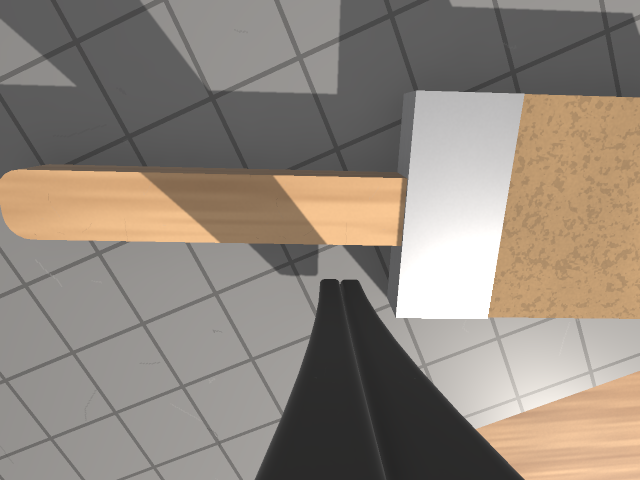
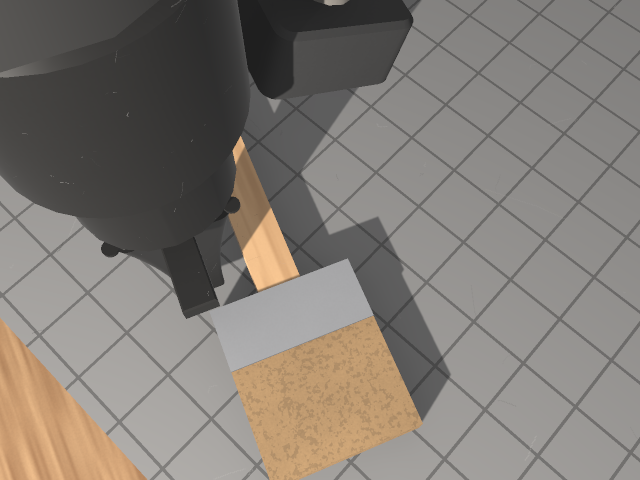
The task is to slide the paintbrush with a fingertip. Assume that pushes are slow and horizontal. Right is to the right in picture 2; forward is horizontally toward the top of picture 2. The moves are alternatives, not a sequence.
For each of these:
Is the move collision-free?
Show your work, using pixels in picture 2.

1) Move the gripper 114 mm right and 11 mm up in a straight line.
Path of the gripper's tip: [203, 279] to [484, 269]
Height above the table: 8 mm to 19 mm
After 13 mm, a finger hits the paintbrush at [247, 260].
Answer: No.

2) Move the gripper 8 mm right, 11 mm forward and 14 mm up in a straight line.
Path of the gripper's tip: [203, 279] to [218, 240]
Height above the table: 8 mm to 22 mm
Nothing is in the way.
Answer: Yes.

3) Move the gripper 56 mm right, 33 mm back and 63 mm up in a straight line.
Path of the gripper's tip: [203, 279] to [347, 311]
Height above the table: 8 mm to 70 mm
Nothing is in the way.
Answer: Yes.

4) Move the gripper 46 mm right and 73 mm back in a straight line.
Path of the gripper's tip: [203, 279] to [315, 467]
Height above the table: 8 mm to 7 mm
After 10 mm, a finger hits the paintbrush at [234, 302].
Answer: No.
